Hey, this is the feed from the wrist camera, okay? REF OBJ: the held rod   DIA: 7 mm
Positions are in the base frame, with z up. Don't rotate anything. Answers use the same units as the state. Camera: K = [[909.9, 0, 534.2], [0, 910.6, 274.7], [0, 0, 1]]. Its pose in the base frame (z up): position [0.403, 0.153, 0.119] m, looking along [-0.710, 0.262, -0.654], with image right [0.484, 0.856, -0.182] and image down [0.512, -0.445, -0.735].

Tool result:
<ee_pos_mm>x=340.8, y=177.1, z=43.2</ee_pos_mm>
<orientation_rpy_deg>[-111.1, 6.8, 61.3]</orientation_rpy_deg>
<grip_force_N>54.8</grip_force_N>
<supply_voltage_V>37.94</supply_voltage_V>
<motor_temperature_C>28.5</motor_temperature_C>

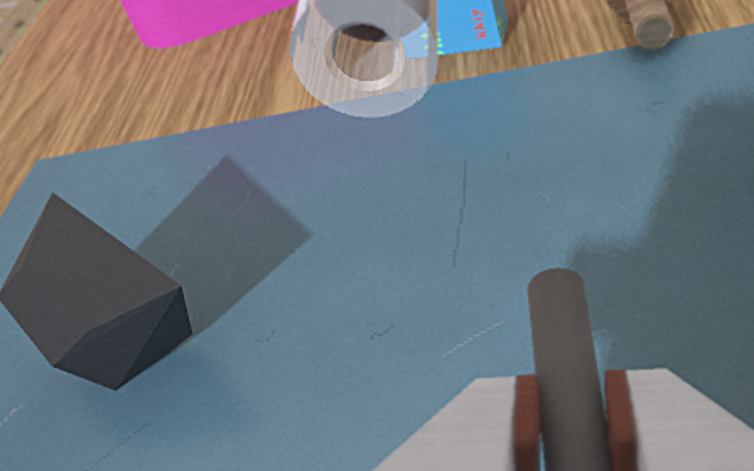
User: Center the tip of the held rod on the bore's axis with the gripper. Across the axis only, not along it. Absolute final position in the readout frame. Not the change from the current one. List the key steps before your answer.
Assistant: Now at x=340.8, y=177.1, z=43.2
Move by x=-5.3, y=-15.4, z=26.9
x: 340.8 - 5.3 = 335.5
y: 177.1 - 15.4 = 161.7
z: 43.2 + 26.9 = 70.1
Answer: x=335.5, y=161.7, z=70.1
